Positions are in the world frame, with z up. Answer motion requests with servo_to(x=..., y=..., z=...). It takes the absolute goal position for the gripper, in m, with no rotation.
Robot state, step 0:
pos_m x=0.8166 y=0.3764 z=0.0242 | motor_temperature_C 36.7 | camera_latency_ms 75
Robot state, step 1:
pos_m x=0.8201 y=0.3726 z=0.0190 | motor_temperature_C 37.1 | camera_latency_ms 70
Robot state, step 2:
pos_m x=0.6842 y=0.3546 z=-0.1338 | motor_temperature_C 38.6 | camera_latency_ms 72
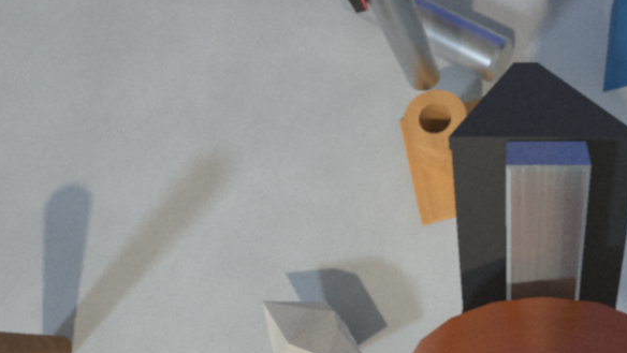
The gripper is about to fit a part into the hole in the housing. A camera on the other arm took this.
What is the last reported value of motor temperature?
38.6 C
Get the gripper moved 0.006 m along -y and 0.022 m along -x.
servo_to(x=0.6622, y=0.3486, z=-0.1338)
